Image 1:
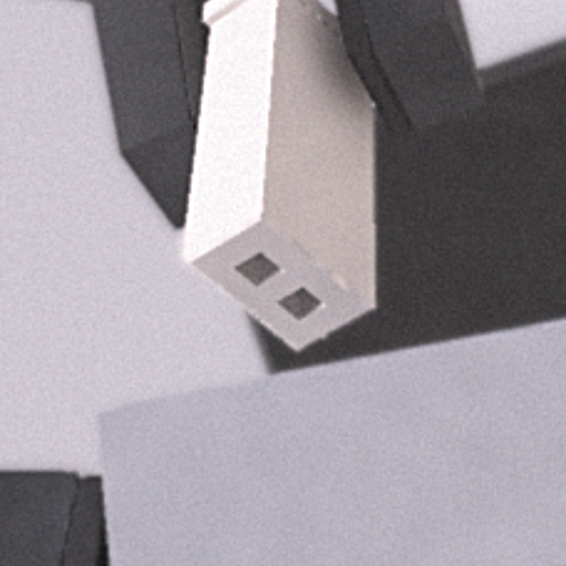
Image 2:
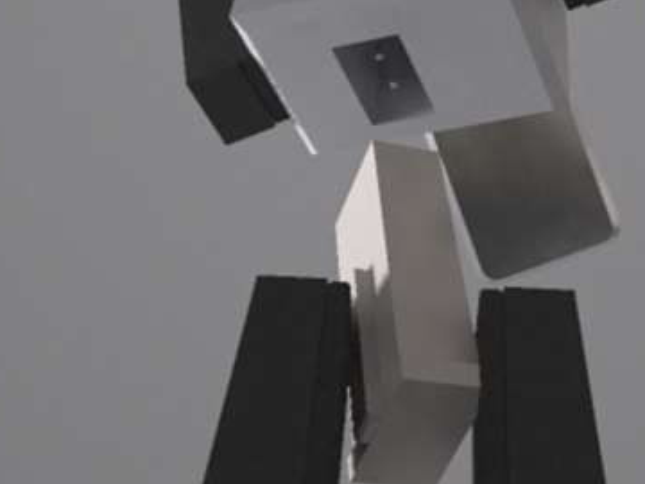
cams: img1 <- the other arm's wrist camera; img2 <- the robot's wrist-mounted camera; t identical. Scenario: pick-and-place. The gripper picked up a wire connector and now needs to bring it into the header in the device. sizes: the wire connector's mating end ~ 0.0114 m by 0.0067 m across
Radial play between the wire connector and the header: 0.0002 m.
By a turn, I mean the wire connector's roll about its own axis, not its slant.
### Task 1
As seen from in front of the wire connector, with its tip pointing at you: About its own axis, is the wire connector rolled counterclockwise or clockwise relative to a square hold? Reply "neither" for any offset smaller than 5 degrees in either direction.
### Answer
Counterclockwise
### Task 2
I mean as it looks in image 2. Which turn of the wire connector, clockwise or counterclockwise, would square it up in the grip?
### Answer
Counterclockwise
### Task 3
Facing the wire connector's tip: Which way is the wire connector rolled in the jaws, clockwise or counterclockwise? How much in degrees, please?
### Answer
18 degrees counterclockwise
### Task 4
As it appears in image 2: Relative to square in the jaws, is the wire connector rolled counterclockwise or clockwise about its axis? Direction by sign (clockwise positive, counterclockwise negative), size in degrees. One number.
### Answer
18
